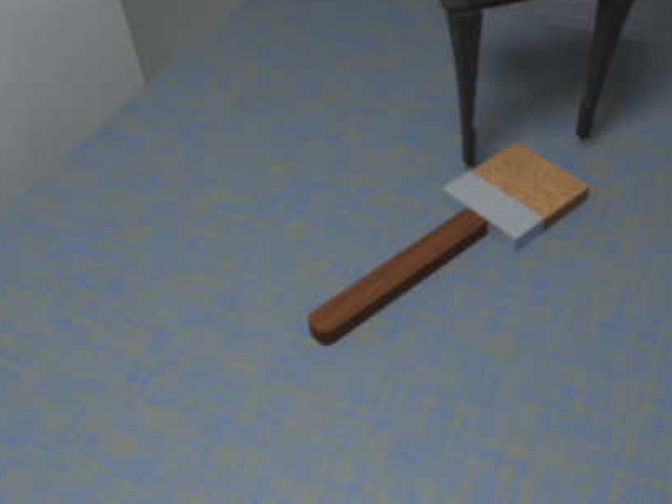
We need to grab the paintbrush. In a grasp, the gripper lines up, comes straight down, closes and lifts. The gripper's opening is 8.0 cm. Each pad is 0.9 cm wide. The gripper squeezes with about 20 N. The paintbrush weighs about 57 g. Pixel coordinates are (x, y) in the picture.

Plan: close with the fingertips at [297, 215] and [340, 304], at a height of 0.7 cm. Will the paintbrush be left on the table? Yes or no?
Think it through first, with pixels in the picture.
Way in: a finger hits the paintbrush at [332, 301].
Answer: Yes
